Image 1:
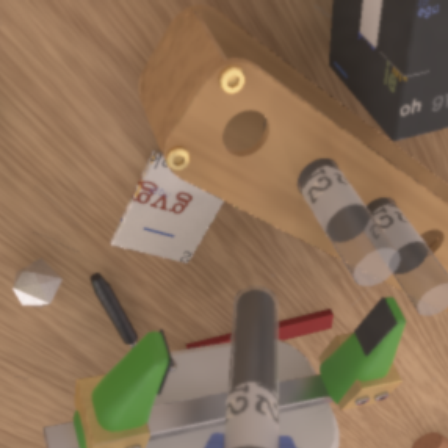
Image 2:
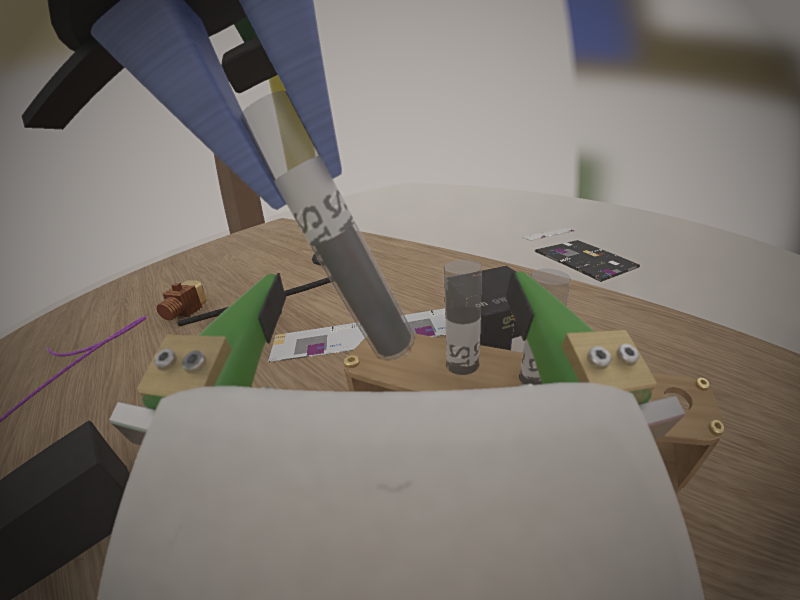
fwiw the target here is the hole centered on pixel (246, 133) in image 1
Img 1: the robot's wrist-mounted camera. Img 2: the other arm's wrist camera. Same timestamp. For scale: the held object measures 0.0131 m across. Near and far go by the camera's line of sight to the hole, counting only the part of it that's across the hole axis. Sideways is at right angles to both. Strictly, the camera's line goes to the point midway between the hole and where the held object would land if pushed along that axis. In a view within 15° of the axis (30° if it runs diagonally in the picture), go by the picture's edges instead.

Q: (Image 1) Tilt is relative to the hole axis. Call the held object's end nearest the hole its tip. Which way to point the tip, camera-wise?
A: Toward the camera.
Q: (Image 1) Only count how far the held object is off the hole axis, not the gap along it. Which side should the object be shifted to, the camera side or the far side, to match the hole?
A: The camera side, 32.4 mm.
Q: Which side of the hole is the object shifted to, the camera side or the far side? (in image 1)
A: The far side, 32.4 mm.
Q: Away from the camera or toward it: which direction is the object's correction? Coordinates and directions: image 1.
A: Toward the camera.
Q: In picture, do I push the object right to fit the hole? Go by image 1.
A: Yes
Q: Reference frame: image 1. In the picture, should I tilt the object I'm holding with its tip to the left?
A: Yes
